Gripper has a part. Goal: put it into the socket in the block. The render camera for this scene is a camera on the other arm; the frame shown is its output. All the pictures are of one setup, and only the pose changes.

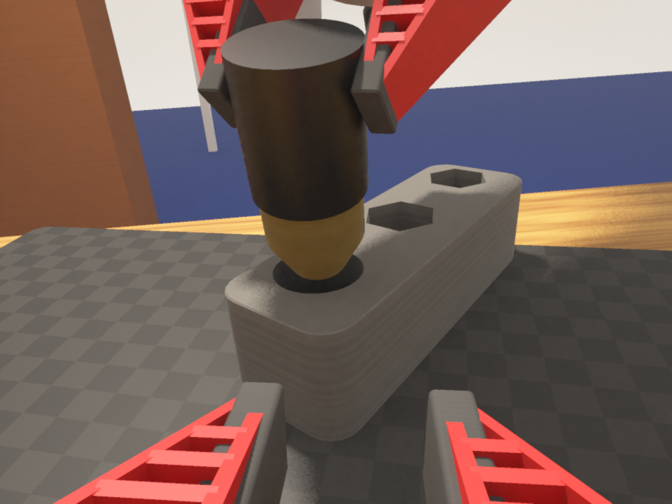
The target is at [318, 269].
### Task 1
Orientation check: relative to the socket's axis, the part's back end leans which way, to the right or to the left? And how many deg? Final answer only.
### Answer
1° left

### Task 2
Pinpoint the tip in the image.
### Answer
[318, 260]

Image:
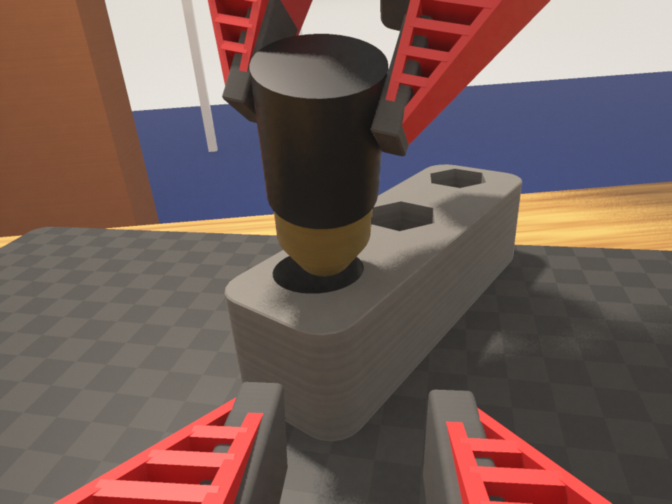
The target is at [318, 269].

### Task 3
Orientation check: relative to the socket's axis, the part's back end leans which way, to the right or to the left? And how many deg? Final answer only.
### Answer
2° right

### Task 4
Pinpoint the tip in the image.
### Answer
[324, 256]

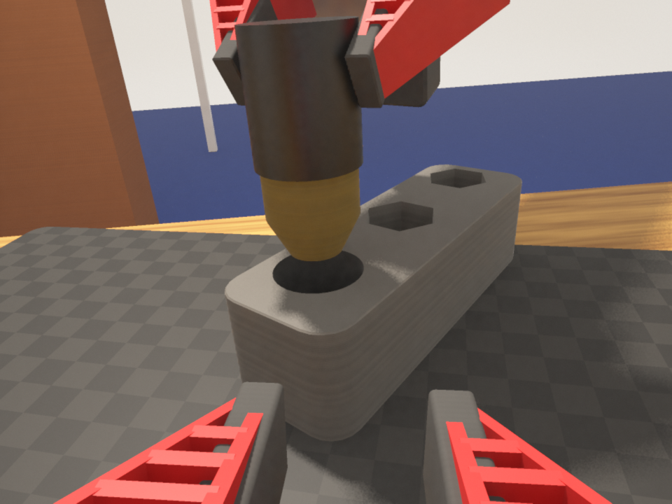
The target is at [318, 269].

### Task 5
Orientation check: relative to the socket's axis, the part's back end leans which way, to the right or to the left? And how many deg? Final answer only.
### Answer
0°

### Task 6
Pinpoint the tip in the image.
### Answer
[316, 248]

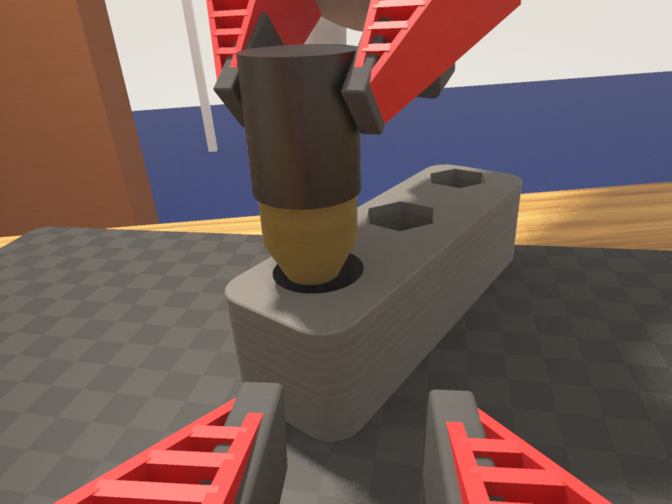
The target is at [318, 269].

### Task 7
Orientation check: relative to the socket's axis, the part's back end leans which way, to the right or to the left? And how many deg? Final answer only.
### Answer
1° right

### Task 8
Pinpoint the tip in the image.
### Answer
[312, 271]

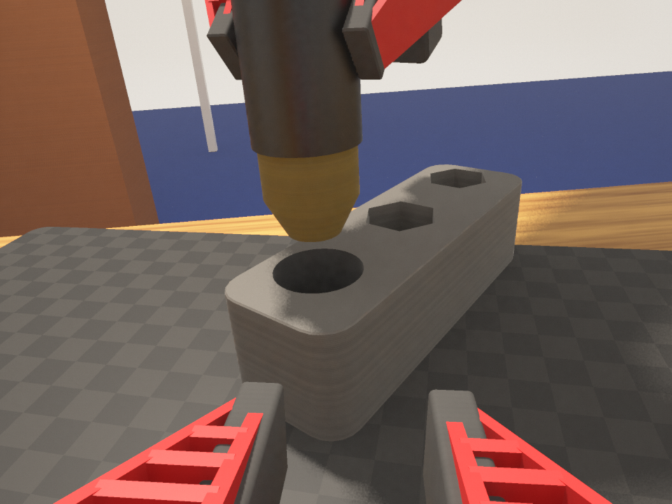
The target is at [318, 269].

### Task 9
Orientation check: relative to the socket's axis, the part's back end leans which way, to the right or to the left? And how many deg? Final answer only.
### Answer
0°

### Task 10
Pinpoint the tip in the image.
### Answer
[314, 230]

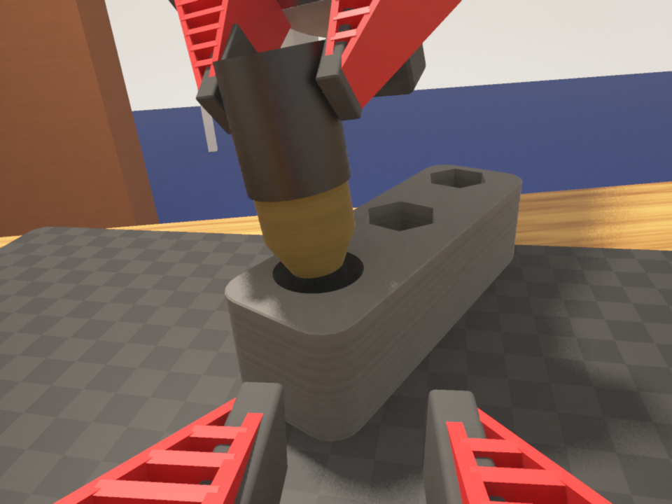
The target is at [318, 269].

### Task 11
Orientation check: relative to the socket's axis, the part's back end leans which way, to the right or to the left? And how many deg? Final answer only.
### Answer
7° left

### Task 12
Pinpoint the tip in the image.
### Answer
[317, 265]

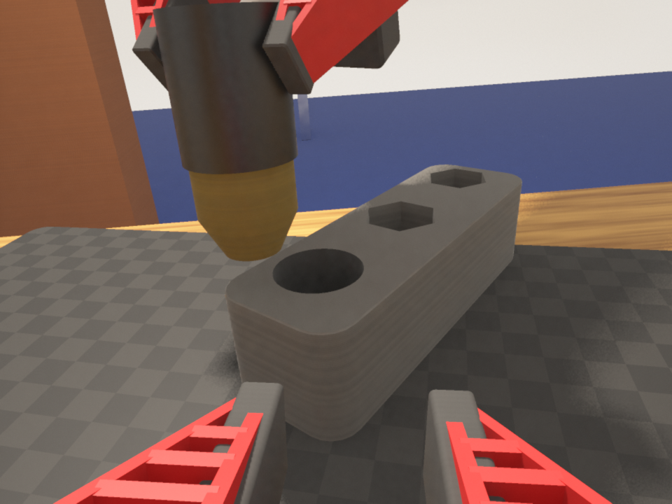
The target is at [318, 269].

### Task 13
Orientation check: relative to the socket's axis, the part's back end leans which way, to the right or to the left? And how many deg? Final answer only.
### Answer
1° right

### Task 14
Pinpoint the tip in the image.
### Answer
[253, 248]

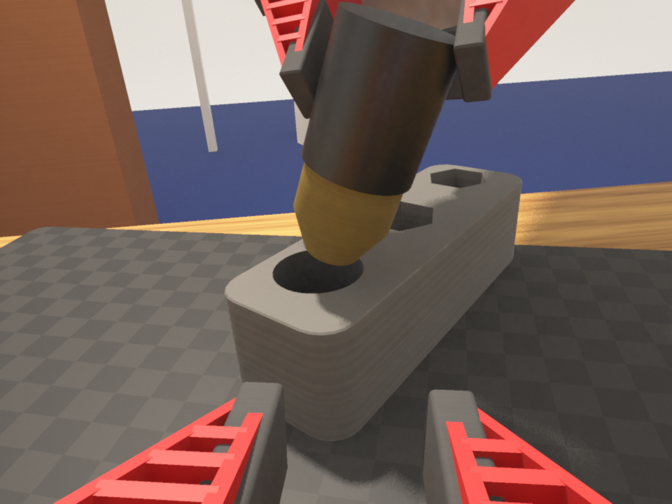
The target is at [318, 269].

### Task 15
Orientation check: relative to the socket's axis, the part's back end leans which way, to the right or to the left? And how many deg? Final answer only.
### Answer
18° right

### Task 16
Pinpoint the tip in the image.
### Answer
[331, 248]
